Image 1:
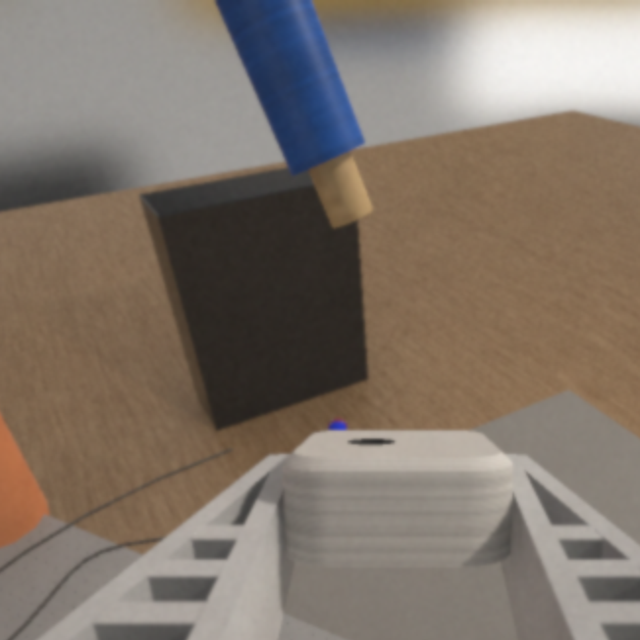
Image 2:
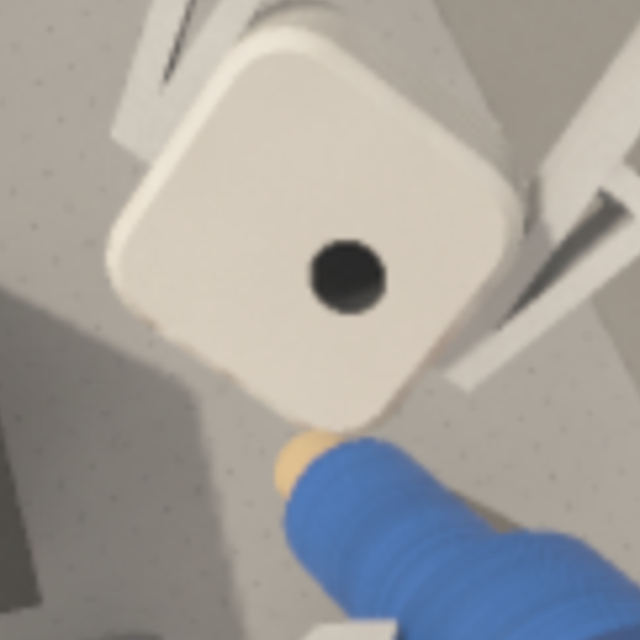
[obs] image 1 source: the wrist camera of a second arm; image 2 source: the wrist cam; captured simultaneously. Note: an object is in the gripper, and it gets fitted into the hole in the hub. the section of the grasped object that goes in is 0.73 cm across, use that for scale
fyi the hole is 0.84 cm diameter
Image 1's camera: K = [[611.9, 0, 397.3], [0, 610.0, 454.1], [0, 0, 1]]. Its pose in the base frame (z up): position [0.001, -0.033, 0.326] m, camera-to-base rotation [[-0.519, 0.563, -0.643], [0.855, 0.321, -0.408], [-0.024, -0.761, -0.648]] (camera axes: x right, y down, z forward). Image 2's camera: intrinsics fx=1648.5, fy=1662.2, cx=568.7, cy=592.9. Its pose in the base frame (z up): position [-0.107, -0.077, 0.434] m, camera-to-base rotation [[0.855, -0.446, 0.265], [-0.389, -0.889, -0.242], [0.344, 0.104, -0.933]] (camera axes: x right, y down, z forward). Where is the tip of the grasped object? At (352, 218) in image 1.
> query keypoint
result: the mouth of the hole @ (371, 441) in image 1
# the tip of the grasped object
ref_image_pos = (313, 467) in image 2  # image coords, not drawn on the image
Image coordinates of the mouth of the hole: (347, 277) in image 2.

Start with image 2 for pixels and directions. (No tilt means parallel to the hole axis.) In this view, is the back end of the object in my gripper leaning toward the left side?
No
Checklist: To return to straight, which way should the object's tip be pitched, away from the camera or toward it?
The tip should be pitched 12° toward the camera.
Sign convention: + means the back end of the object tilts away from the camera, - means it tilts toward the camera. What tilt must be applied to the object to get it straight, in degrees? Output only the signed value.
+12
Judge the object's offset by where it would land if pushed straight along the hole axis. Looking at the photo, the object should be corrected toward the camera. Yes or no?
Yes
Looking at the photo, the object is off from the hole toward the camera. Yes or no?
No
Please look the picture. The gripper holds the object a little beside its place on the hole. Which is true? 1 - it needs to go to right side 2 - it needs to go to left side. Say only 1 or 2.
2
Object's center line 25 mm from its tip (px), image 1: (284, 52)
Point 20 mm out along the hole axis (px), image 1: (370, 323)
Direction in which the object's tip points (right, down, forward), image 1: [0.37, 0.81, 0.46]
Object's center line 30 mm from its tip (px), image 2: (465, 619)
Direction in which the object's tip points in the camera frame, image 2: [-0.49, -0.43, 0.76]
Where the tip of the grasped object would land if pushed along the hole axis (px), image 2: (358, 310)
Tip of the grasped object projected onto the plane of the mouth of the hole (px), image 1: (355, 439)
